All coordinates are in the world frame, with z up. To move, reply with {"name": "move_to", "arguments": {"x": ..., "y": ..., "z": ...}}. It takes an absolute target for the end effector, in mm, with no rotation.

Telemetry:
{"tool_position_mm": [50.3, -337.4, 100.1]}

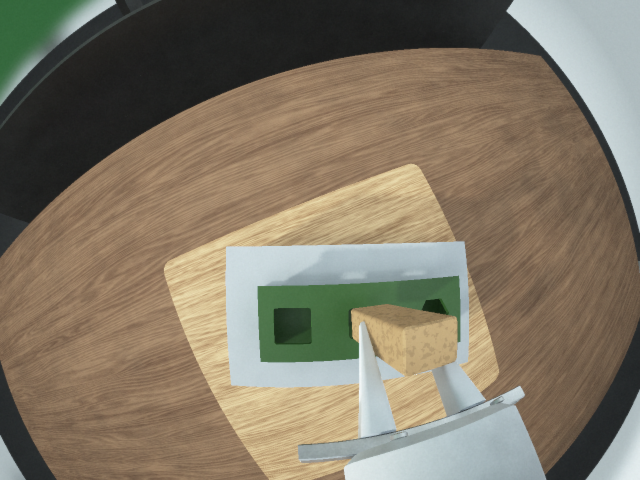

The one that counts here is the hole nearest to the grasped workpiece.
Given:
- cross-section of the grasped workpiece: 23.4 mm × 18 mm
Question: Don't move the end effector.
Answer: {"name": "move_to", "arguments": {"x": 50.3, "y": -337.4, "z": 100.1}}
